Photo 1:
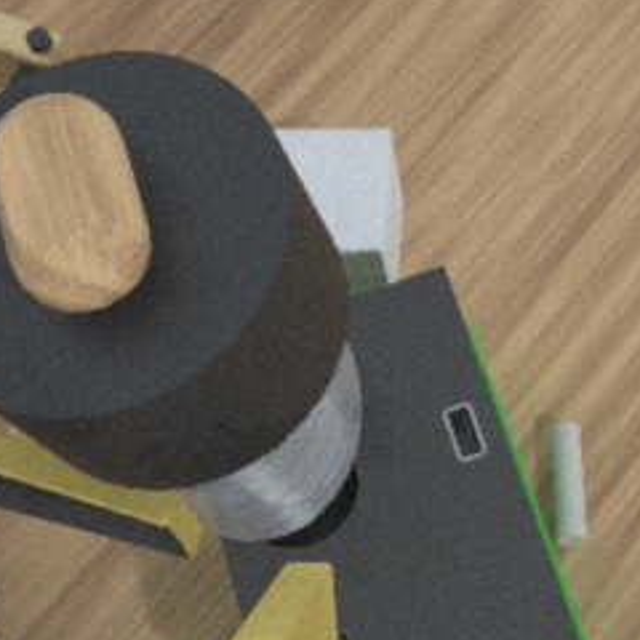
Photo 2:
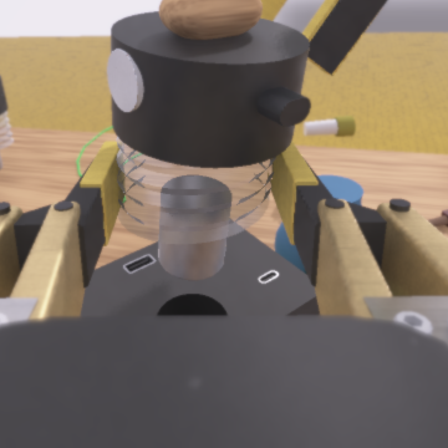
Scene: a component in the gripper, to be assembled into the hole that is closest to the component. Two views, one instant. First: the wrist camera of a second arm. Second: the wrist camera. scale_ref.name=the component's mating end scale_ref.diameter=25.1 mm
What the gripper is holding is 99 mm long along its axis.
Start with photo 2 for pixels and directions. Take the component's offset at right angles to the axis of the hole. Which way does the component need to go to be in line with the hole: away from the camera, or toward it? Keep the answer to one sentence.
It needs to go toward the camera.
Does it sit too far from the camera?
Yes.
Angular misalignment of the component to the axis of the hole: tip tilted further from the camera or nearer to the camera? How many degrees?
further, 1°
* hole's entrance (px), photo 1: (297, 490)
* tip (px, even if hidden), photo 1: (290, 448)
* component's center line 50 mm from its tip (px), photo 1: (194, 341)
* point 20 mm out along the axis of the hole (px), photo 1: (270, 452)
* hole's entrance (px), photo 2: (192, 320)
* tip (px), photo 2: (191, 258)
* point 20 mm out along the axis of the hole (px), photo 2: (191, 281)
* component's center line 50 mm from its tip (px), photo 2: (200, 140)
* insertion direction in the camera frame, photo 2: [0.02, 0.89, 0.46]
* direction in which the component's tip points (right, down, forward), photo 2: [-0.06, 0.88, 0.47]
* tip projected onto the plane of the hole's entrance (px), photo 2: (192, 307)
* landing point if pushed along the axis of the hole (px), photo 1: (322, 496)
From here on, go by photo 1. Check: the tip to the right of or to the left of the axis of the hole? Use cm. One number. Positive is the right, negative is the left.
0.60
